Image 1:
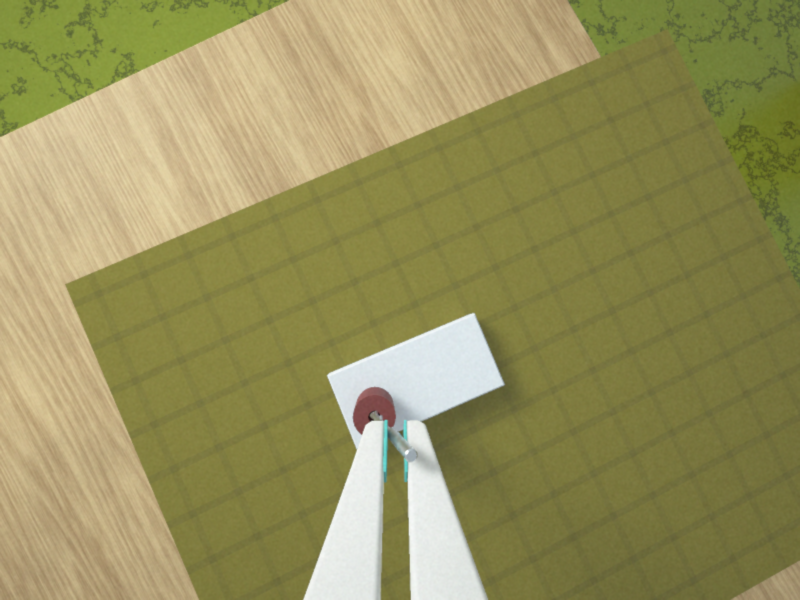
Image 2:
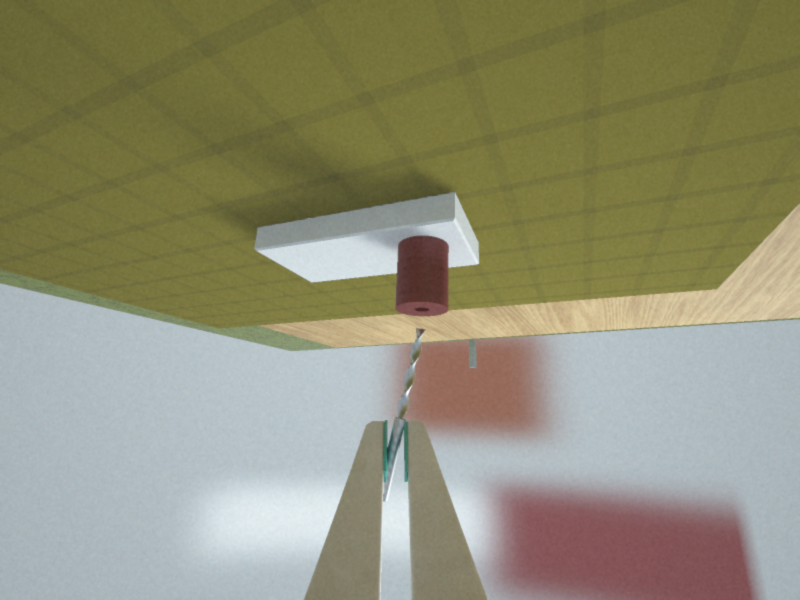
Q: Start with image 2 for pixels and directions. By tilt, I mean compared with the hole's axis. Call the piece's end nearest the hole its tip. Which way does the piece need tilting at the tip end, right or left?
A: Left
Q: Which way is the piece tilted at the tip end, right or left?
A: Right
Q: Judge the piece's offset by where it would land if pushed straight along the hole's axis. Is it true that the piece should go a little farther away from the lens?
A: No
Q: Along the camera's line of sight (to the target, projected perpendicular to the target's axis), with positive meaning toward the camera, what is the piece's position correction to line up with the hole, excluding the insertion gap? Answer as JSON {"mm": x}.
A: {"mm": 2.6}
